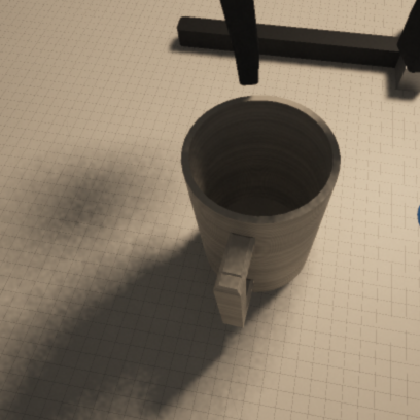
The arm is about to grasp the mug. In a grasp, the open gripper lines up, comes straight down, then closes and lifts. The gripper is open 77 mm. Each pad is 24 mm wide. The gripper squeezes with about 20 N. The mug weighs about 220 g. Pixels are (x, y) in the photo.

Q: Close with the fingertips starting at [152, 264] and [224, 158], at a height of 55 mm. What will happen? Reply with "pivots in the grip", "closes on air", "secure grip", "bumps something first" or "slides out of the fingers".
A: bumps something first
